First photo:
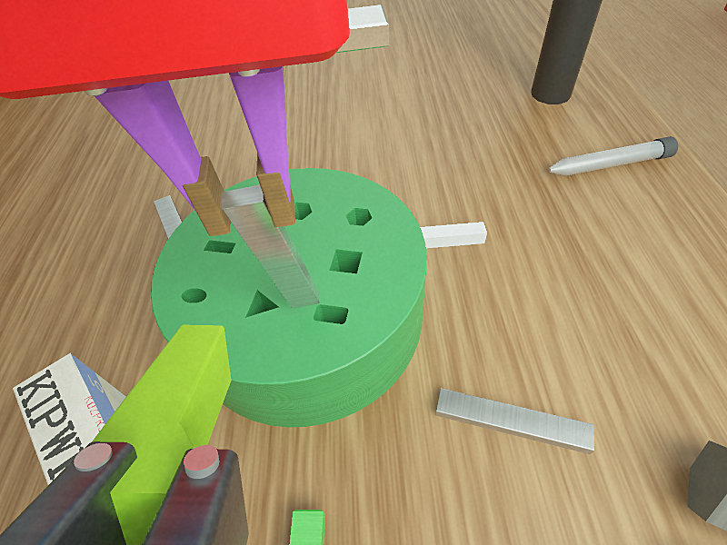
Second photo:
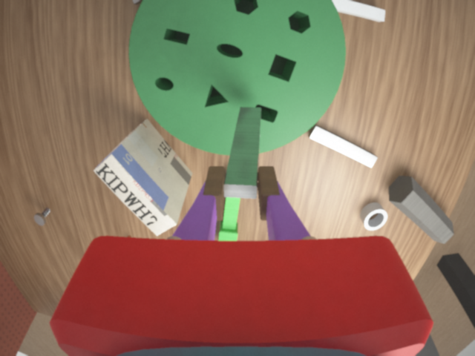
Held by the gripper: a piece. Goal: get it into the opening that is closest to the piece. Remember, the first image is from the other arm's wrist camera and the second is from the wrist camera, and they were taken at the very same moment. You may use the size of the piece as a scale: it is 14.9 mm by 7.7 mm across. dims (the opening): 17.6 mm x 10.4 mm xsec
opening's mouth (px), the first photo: (330, 314)
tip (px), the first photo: (305, 299)
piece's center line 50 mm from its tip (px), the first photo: (274, 249)
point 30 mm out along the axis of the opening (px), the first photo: (323, 280)
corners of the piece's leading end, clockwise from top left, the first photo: (290, 295), (318, 290), (319, 303), (291, 308)
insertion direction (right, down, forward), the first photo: [0.05, 0.61, 0.79]
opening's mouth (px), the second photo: (265, 113)
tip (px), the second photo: (250, 112)
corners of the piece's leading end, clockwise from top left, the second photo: (239, 106), (261, 107), (260, 117), (240, 116)
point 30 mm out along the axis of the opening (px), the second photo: (269, 125)
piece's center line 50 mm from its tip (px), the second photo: (245, 149)
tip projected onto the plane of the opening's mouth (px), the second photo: (249, 108)
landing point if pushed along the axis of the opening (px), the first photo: (308, 310)
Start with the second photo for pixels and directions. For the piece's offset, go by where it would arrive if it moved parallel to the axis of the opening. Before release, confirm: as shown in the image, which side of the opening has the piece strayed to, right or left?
Left
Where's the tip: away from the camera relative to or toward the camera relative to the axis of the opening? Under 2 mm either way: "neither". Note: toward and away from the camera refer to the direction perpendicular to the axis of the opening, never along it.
toward
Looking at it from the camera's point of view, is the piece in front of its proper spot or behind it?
front
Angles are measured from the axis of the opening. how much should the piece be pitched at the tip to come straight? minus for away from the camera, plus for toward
-8°
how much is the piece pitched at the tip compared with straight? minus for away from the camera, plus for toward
+8°
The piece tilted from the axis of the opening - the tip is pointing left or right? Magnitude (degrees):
right, 7°
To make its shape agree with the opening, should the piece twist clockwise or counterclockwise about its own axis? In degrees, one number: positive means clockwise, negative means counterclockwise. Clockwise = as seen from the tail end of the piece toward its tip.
18
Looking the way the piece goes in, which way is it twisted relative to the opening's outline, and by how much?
Counterclockwise, 18°
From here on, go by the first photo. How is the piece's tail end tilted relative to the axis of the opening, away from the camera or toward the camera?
toward
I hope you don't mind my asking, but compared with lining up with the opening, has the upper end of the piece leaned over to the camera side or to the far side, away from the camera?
Camera side
